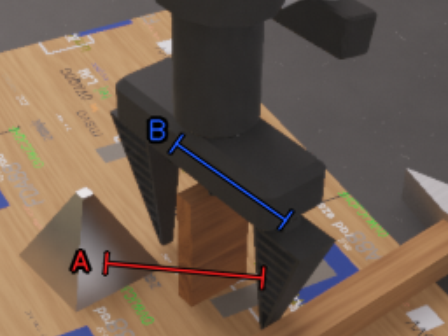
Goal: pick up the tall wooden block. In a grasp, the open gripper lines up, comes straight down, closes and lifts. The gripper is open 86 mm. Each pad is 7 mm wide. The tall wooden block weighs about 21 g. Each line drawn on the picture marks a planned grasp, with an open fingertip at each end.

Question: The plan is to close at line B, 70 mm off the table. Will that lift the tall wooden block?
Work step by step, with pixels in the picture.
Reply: Open fingertips: (176, 143) and (285, 220)
Way in: clear.
The fingers overlap it by 4 mm from their tips.
Width at the pads: 12 mm
Once gripped, the pads press on it head-on.
Weight: about 21 g
Center of mass: (213, 237), 12 mm horizontally from the middle of where it's gripped
The pads can hold that.
Answer: Yes
